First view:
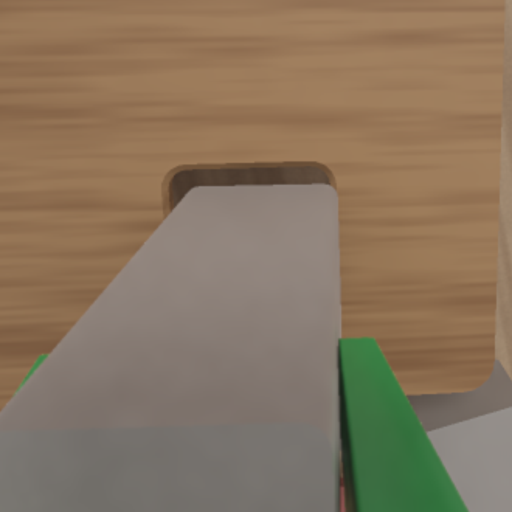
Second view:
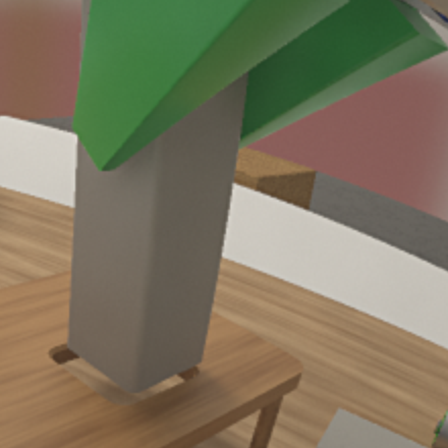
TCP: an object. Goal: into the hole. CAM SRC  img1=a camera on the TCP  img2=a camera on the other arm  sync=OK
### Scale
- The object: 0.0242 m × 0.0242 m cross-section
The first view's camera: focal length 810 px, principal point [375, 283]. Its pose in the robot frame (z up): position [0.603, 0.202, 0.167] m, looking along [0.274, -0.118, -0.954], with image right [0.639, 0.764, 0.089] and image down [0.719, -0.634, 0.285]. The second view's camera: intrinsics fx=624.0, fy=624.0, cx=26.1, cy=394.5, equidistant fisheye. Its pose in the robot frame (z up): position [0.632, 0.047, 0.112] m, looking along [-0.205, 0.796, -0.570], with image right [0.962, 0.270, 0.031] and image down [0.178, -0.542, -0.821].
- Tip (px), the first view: [265, 258]
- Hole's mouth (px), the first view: [253, 247]
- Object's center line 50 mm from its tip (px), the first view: [223, 394]
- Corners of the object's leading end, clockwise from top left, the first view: [184, 186], [337, 183], [341, 325], [197, 328]
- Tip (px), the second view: [134, 352]
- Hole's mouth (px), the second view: [124, 361]
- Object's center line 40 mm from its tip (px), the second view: [153, 191]
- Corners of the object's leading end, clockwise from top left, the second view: [63, 344], [136, 316], [205, 360], [132, 396]
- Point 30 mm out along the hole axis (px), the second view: [138, 243]
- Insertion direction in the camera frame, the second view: [-0.03, 0.82, 0.57]
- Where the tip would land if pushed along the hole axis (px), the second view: [133, 361]
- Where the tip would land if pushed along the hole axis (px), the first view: [266, 254]
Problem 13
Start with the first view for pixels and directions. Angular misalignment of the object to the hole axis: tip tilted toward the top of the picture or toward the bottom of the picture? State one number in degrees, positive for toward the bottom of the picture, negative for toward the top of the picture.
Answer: -1.9
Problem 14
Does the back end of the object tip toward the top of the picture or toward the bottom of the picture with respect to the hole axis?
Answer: Down
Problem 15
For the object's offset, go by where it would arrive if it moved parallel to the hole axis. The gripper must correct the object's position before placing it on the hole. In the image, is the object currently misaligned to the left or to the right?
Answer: To the right
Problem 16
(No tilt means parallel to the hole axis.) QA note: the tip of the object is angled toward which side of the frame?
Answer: Right
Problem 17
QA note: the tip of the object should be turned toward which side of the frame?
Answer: Left
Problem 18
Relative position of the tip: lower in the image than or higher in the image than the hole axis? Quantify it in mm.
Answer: Lower, 1.2 mm
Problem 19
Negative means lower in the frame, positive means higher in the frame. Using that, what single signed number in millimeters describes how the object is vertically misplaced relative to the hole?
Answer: -1.2 mm
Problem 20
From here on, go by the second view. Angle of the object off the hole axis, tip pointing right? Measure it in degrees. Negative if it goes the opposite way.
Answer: 0.6
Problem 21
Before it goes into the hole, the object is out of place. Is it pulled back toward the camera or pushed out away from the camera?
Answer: Pushed out
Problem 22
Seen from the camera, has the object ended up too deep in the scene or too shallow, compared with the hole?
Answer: Too deep
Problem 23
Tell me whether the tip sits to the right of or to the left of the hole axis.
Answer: Right
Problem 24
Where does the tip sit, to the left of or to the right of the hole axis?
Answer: Right
